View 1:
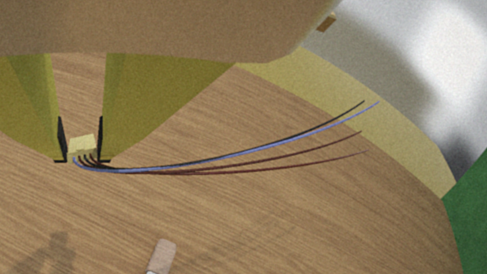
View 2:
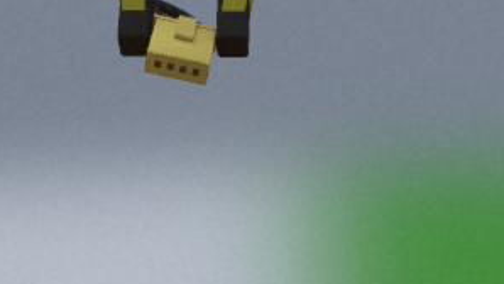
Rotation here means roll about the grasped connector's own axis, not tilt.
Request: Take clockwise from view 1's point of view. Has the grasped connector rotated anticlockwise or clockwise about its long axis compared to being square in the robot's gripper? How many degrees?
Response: 13° anticlockwise
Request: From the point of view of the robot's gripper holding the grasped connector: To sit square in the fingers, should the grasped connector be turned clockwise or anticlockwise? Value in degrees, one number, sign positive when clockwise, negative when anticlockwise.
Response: 13
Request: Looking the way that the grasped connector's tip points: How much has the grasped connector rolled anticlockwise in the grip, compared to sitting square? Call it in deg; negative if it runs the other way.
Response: 13
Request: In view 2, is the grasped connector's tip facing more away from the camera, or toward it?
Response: toward
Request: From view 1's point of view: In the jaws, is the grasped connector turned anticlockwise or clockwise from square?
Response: anticlockwise
